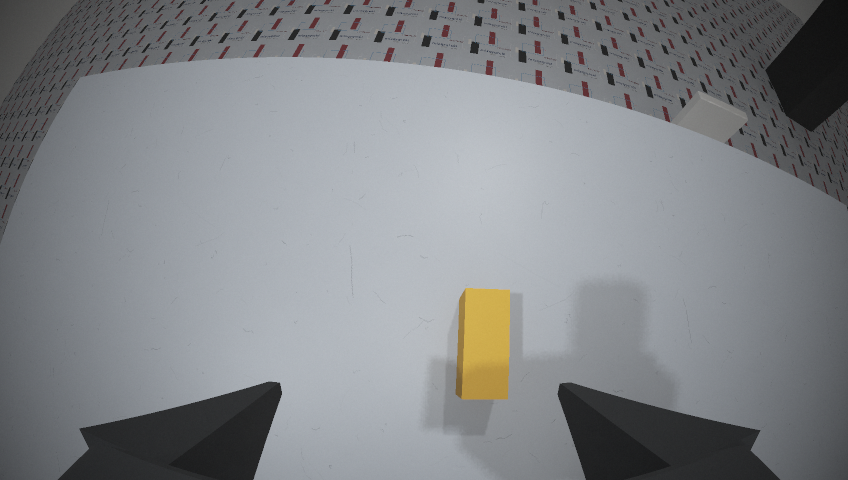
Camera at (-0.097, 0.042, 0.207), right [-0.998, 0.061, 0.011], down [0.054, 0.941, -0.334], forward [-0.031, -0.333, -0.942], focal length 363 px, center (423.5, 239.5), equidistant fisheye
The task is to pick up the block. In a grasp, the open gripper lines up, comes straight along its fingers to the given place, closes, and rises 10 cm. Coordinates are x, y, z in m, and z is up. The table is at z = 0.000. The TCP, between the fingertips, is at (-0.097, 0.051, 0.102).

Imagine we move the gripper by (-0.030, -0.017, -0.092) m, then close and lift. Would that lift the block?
Yes.

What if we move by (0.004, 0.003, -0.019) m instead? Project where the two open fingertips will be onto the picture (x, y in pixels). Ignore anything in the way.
(289, 393) and (527, 395)

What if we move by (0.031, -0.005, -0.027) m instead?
(234, 367) and (446, 379)
